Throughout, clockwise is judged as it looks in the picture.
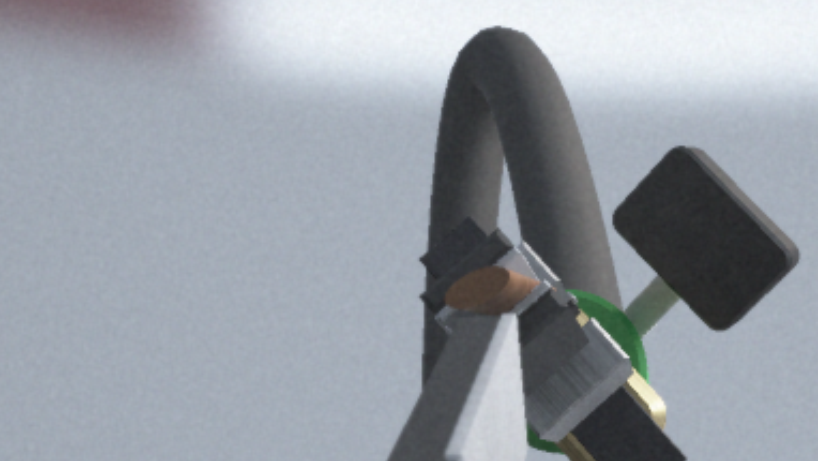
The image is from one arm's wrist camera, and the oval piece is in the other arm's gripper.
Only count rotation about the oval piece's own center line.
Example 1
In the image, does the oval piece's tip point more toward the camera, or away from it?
toward
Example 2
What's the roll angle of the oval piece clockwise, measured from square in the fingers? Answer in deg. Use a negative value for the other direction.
18
